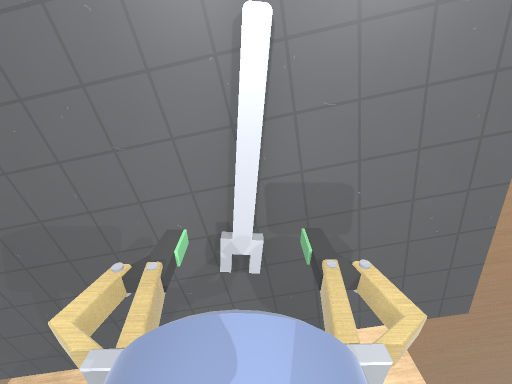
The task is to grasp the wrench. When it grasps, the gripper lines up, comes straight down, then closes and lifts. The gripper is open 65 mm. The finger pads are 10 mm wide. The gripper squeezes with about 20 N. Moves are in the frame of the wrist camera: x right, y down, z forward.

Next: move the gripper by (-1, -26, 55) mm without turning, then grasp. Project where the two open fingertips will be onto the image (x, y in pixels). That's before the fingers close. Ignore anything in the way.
(206, 190) and (286, 190)

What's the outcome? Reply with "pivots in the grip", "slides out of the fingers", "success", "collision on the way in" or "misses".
misses
